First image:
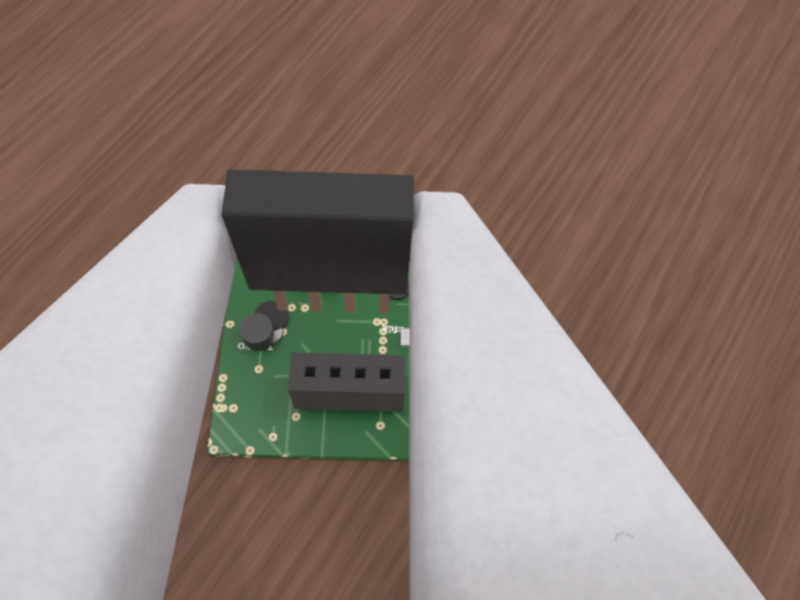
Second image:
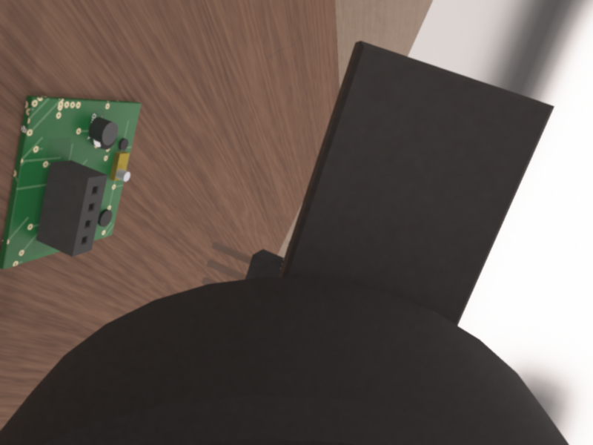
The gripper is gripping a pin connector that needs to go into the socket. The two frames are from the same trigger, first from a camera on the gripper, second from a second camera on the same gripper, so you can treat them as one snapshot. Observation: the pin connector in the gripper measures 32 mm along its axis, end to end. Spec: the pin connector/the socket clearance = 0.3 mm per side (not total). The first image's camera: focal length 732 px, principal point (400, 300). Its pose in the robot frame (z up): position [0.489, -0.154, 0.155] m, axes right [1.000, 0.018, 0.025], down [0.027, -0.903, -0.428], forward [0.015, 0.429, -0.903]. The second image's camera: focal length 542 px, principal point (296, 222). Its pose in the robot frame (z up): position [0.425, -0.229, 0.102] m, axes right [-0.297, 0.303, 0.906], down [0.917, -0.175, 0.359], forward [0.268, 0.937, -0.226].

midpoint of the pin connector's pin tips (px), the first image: (333, 307)
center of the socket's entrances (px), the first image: (347, 372)
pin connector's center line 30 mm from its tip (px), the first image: (320, 202)
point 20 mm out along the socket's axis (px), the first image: (342, 334)
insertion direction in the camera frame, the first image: [-0.02, 0.43, 0.90]
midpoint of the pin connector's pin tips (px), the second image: (206, 271)
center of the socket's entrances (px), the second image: (90, 215)
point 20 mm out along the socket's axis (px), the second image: (150, 242)
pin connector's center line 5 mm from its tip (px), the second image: (222, 278)
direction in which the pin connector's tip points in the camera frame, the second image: [-0.90, -0.37, 0.24]
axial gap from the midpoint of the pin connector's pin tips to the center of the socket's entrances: 39.2 mm
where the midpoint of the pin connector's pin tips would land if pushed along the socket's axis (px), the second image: (81, 216)
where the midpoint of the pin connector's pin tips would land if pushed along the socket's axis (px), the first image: (345, 389)
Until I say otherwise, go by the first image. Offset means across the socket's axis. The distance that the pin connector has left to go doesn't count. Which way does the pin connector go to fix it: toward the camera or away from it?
Away from the camera, 3.5 mm.
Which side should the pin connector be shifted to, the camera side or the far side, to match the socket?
The far side, 3.5 mm.
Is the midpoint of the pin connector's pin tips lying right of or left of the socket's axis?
left
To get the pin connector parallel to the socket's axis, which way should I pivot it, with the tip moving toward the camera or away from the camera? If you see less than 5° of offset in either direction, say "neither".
neither
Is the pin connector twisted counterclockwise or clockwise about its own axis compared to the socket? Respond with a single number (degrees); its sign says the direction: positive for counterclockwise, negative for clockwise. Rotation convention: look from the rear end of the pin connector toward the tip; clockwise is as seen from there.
0.0
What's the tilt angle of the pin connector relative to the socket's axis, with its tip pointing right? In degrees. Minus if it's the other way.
-0.1
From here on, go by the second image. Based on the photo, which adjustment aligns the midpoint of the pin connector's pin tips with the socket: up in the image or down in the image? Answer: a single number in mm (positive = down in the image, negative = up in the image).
-1.2
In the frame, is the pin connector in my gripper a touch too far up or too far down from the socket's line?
down
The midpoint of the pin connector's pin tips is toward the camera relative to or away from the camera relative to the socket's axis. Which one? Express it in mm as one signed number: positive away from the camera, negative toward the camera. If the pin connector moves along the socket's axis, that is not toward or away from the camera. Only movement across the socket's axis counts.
-3.4
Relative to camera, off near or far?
Near
